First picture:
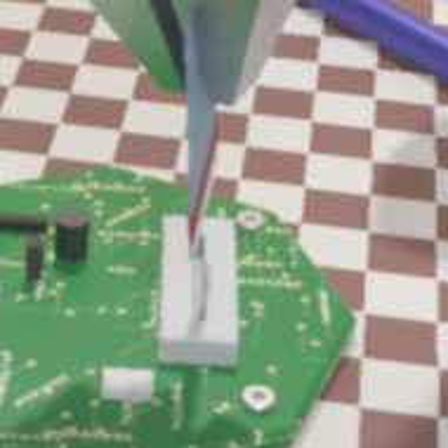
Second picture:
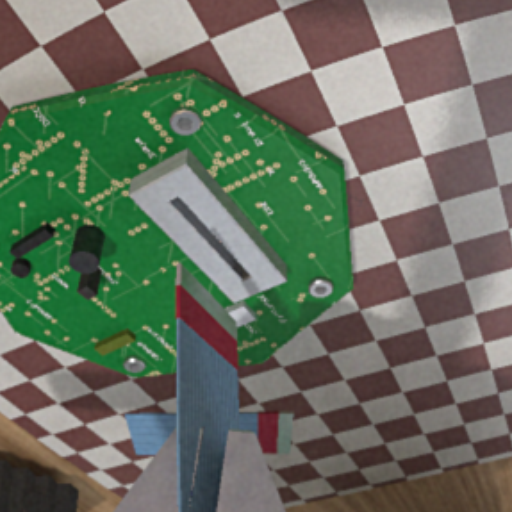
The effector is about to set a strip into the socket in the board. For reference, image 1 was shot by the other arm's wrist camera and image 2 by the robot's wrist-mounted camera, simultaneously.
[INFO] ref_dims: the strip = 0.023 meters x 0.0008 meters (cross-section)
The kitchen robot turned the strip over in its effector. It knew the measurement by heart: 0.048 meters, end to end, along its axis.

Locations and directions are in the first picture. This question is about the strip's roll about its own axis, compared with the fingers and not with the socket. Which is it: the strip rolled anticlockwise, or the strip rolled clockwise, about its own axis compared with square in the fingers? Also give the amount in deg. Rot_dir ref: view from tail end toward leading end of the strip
Anticlockwise, 20°
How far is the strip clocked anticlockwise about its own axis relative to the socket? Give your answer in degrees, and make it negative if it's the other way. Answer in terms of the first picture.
-10
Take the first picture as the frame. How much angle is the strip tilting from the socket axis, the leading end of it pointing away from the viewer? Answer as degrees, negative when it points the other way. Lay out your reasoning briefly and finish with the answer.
If it were straight, the strip would be seen about 56° from end-on
It's seen about 45° from end-on
Its tail end leans 56 - 45 = 11° toward the viewer, so its leading end points away from the viewer
=> 11
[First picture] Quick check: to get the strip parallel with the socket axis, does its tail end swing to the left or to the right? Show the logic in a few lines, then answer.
Leading end at (203, 209)
20 mm back along its center line: (202, 116)
If it were straight, that would be at (213, 101)
The difference has a component of 9.3 px to the left
At about 6.52 px/mm, that's 9.3 / 6.52 = 1.4 mm
Its tail end leans asin(1.4 / 20) = 4° that way, so its leading end points to the right
=> Right
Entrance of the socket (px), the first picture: (199, 274)
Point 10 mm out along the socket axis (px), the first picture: (203, 225)
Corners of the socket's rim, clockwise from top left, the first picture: (193, 232), (204, 233), (205, 319), (192, 318)
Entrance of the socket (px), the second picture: (212, 241)
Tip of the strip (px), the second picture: (208, 295)
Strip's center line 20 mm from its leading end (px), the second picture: (210, 401)
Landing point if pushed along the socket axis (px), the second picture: (211, 242)
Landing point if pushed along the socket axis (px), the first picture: (197, 275)
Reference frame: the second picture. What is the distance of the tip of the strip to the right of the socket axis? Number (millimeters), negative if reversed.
0.0
